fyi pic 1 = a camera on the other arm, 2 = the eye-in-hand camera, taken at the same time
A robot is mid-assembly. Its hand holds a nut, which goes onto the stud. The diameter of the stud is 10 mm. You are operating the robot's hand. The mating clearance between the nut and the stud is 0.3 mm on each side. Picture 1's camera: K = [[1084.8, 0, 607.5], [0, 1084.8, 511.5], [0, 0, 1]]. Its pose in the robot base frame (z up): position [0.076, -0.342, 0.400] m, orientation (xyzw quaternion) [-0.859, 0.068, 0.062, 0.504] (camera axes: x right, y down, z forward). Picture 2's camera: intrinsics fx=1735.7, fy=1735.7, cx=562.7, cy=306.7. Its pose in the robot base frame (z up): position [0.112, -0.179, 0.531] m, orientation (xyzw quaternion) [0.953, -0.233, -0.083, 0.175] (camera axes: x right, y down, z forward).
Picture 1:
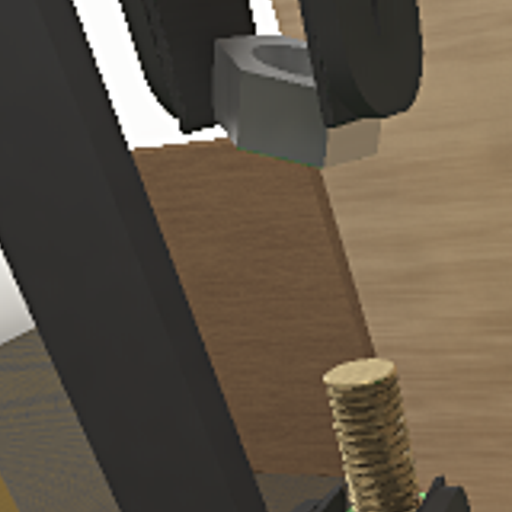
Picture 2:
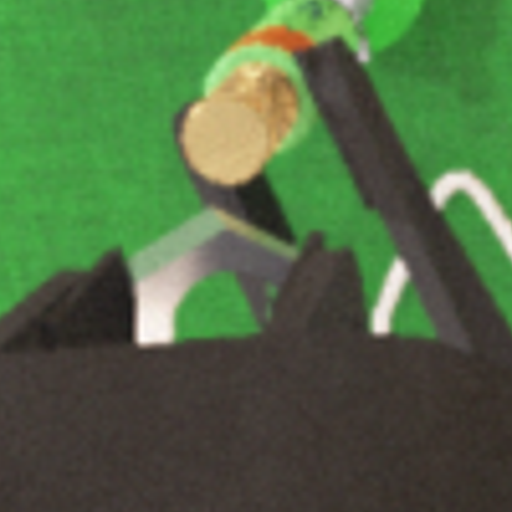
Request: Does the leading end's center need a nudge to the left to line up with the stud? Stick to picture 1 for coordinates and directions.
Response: no
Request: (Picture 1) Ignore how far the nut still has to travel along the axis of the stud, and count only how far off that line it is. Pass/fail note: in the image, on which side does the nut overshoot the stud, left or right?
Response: Left
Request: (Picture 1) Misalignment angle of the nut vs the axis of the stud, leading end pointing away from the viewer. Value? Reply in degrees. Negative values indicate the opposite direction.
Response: 13
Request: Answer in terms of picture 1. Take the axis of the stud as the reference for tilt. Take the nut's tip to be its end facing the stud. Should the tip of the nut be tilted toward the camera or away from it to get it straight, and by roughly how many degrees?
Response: Toward the camera, 13°
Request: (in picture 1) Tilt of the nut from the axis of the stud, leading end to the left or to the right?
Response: left
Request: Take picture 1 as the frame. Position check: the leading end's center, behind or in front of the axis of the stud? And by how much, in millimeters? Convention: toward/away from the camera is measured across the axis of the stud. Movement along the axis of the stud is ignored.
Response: in front, 9.1 mm
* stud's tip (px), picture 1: [360, 370]
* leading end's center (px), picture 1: [295, 137]
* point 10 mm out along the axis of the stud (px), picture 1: [345, 298]
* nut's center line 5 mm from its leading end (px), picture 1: [299, 93]
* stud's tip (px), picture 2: [226, 141]
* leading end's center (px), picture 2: [214, 302]
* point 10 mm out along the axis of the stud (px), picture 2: [207, 163]
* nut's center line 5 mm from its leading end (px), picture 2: [223, 316]
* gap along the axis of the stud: 31.7 mm
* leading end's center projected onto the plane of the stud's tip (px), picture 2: [271, 212]
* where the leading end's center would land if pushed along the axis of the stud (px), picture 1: [351, 395]
